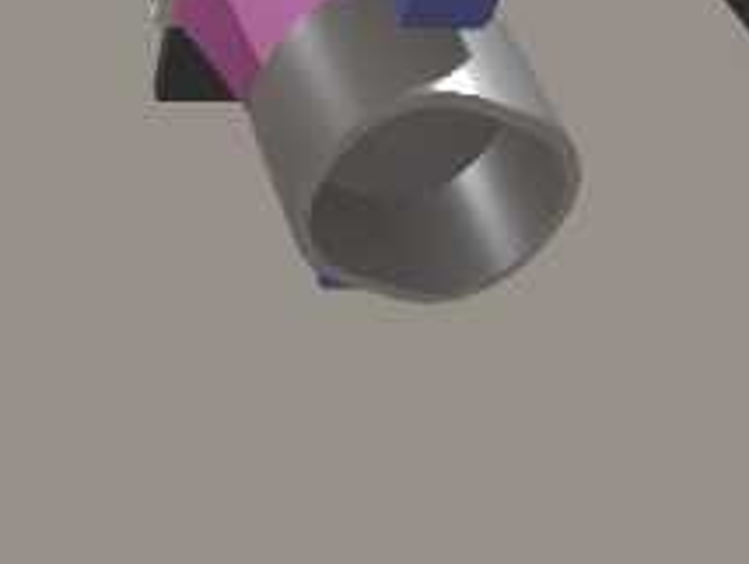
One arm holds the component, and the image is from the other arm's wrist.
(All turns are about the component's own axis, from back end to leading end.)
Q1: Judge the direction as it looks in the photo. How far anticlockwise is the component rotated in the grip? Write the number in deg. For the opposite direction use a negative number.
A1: -21.3
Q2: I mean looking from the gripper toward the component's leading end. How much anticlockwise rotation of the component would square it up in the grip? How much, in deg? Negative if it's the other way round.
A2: -21.3
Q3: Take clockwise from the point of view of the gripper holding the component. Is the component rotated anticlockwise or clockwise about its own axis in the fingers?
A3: anticlockwise
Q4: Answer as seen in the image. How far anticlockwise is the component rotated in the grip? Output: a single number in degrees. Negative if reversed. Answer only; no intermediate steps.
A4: -21.3
